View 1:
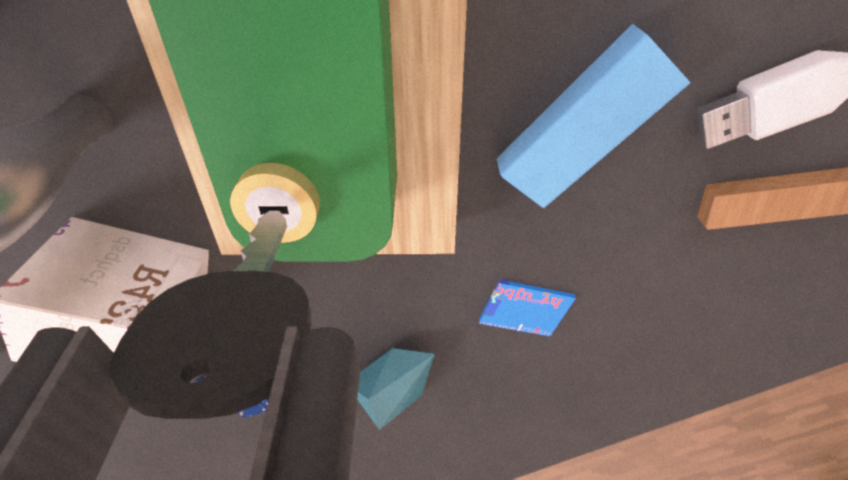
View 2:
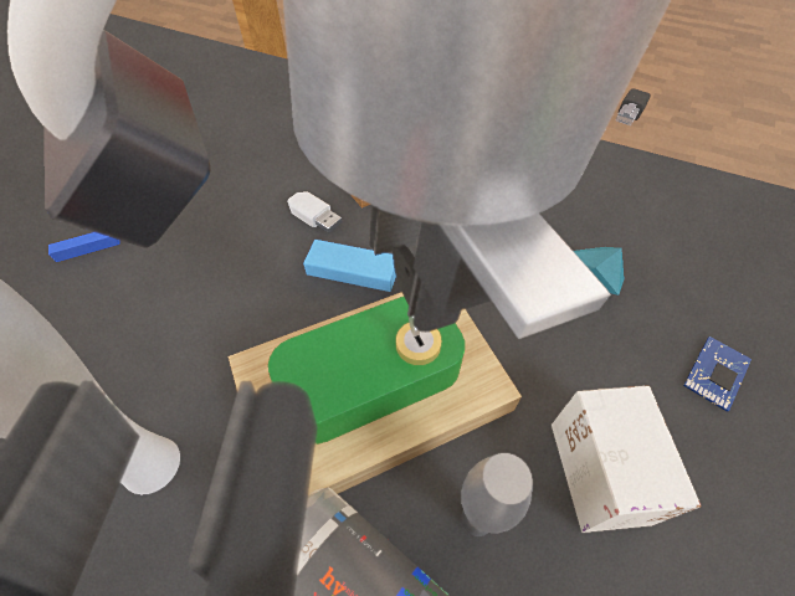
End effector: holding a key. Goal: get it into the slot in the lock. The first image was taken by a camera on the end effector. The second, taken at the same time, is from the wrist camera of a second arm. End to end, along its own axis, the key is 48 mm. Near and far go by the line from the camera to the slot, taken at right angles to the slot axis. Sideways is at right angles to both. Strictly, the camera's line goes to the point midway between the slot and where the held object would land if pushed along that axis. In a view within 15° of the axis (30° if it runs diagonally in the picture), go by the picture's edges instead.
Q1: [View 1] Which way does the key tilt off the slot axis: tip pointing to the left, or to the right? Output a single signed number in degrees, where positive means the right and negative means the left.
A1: 1
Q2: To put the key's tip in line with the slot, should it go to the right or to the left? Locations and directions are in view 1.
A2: left
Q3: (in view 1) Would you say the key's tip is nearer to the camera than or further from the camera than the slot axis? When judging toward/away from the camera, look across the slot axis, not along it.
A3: nearer
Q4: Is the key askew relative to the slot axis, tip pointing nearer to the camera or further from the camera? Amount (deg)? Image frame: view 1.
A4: further, 3°
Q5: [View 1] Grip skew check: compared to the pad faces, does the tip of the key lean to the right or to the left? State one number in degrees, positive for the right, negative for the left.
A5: 0
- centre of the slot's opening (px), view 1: [273, 210]
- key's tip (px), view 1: [275, 215]
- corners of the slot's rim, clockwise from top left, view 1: [257, 205], [287, 205], [289, 214], [260, 214]
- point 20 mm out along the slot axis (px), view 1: [247, 270]
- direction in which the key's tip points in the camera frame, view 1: [-0.01, -0.59, 0.81]
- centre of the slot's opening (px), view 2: [418, 339]
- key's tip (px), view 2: [415, 333]
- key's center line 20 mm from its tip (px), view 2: [413, 307]
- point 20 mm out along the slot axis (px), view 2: [420, 313]
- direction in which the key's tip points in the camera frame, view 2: [0.05, 0.57, 0.82]
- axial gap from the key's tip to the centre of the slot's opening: 3.4 mm
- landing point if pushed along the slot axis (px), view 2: [414, 338]
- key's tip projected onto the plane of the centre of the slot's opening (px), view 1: [279, 206]
